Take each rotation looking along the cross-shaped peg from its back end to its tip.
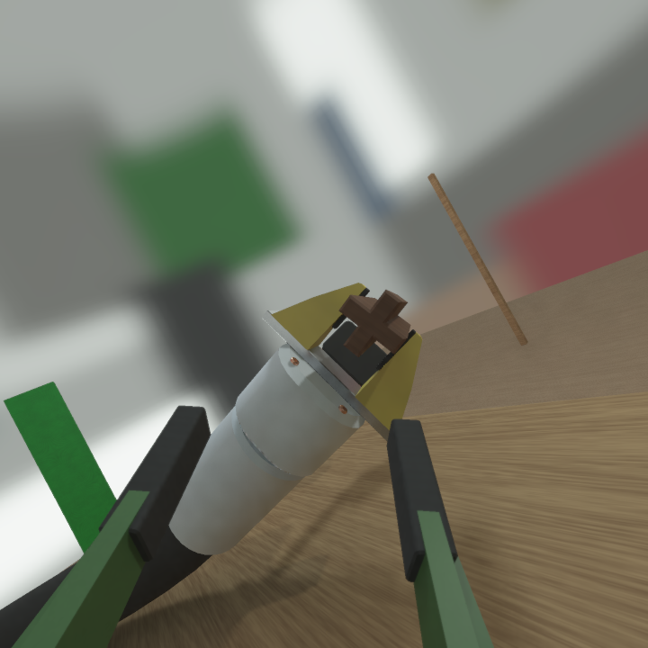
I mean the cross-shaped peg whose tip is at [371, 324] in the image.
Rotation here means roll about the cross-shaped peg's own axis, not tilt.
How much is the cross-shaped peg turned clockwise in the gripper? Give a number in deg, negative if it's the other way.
+5
